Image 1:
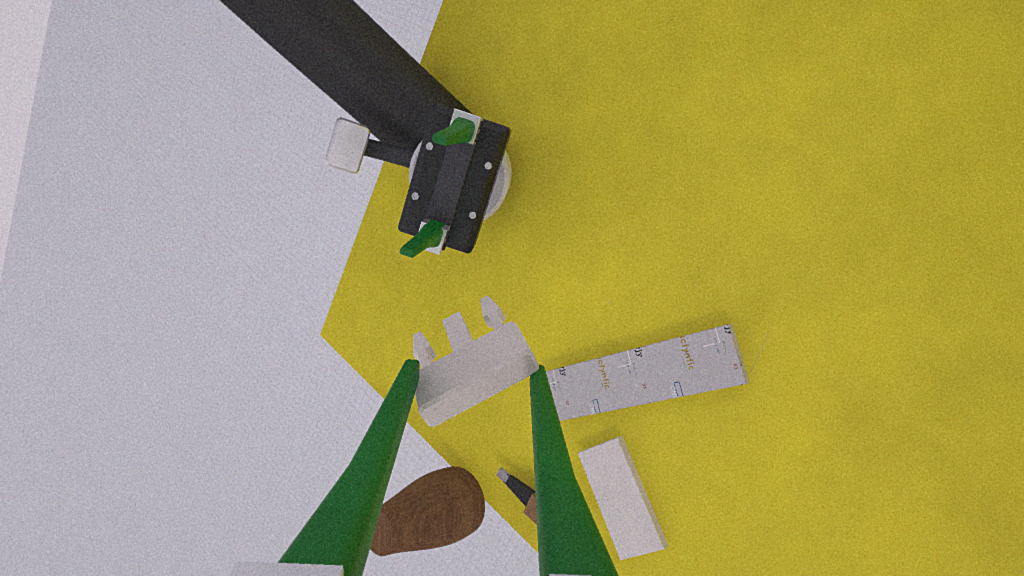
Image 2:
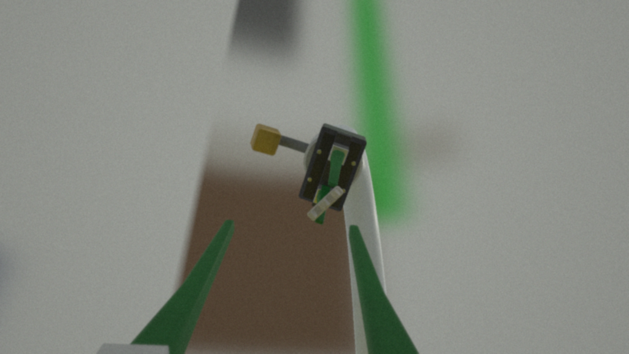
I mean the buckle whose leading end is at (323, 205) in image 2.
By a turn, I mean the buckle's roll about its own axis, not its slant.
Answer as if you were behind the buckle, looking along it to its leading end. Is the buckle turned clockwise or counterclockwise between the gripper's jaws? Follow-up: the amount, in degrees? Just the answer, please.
26.5° counterclockwise
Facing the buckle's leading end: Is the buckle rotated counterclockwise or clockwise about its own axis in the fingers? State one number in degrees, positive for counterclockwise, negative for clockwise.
-26.5
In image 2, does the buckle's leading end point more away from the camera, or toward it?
Toward
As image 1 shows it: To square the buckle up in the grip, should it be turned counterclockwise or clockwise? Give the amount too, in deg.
26.5° clockwise
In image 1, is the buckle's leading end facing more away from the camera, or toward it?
Away
